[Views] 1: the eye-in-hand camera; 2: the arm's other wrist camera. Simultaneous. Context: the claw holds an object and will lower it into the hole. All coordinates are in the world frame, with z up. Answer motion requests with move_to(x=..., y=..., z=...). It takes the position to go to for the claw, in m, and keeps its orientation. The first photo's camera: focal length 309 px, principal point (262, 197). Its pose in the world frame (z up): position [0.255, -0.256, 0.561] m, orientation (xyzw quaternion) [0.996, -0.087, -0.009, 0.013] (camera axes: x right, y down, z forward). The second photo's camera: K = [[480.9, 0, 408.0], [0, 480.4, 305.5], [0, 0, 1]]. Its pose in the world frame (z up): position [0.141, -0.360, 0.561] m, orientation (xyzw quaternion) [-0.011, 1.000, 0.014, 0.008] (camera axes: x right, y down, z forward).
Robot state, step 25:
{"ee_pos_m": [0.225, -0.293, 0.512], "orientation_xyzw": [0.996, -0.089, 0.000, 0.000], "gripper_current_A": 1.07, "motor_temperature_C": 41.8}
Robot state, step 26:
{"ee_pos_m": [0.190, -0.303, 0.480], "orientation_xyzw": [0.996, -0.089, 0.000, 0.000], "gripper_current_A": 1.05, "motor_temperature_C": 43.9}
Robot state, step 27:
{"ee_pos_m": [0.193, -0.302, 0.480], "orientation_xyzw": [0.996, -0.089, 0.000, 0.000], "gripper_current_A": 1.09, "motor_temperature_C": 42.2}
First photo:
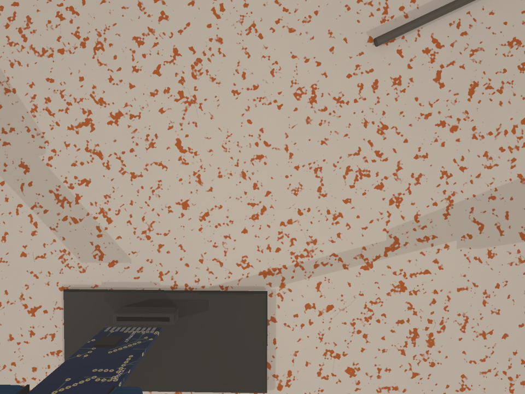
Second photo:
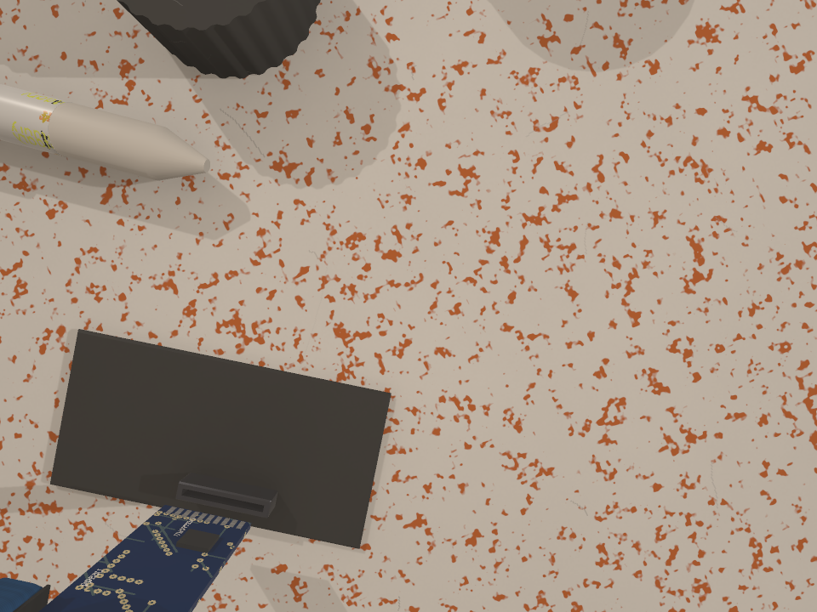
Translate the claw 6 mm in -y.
move_to(x=0.193, y=-0.308, z=0.480)

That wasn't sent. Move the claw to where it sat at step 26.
move_to(x=0.190, y=-0.303, z=0.480)

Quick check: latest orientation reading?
[0.996, -0.089, 0.000, 0.000]
